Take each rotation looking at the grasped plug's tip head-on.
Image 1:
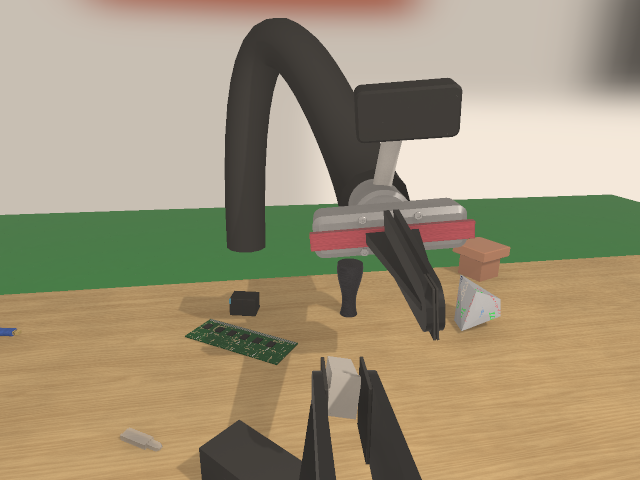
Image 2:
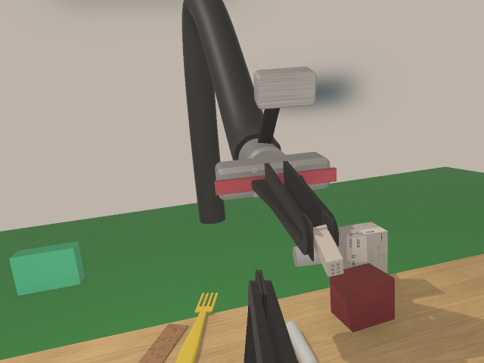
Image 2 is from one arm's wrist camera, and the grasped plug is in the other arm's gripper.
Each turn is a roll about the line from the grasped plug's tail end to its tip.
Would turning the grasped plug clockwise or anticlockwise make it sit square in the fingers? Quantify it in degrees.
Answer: Clockwise, 8 deg
